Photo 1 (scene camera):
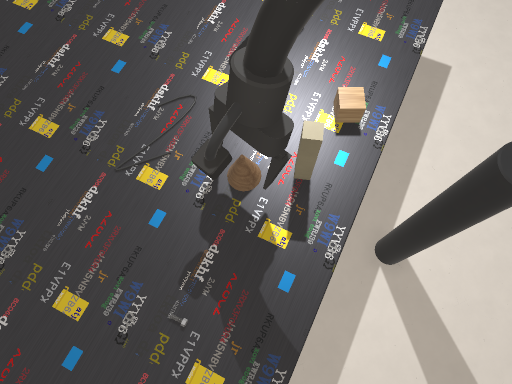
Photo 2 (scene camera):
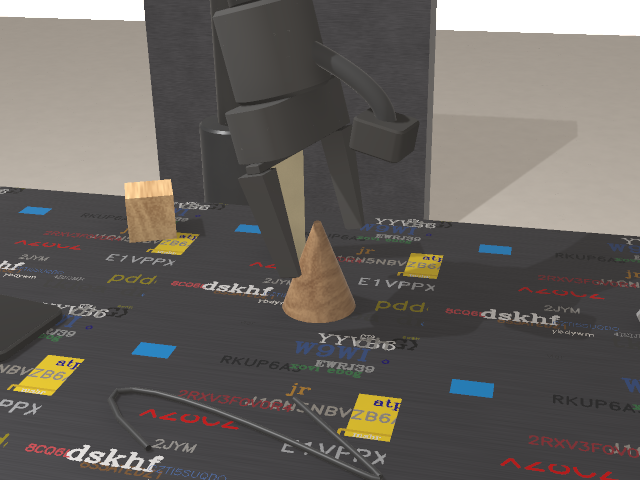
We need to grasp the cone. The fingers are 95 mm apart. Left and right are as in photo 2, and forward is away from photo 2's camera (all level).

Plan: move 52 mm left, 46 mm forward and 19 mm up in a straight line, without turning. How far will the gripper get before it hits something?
About 25 mm
